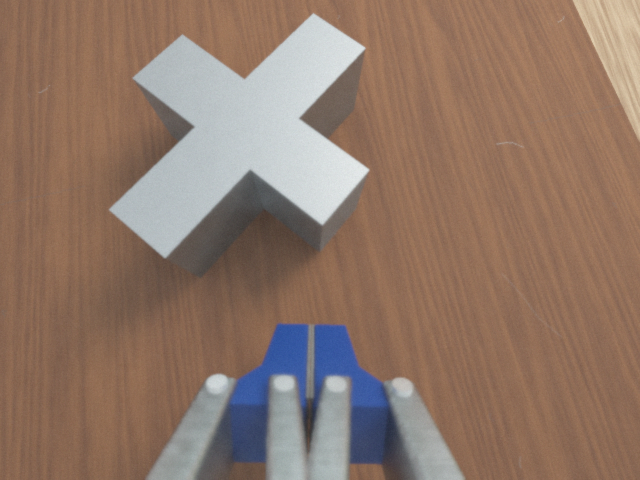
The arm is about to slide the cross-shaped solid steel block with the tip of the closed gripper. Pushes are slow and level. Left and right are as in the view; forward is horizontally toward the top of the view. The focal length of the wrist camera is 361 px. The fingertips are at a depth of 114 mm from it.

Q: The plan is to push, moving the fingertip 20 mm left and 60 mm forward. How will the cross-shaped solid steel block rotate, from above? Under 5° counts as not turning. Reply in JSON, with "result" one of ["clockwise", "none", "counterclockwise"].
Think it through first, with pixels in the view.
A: The push goes from (310, 347) to (257, 171).
In the view, it goes mostly up.
The center of mass is at (255, 150).
The push's line passes through the center of mass.
Pushing up, through the center of mass, slides it with almost no turn.
Answer: {"result": "none"}

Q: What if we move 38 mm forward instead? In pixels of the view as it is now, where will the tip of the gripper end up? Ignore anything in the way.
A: (311, 231)

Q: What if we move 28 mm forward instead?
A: (311, 260)
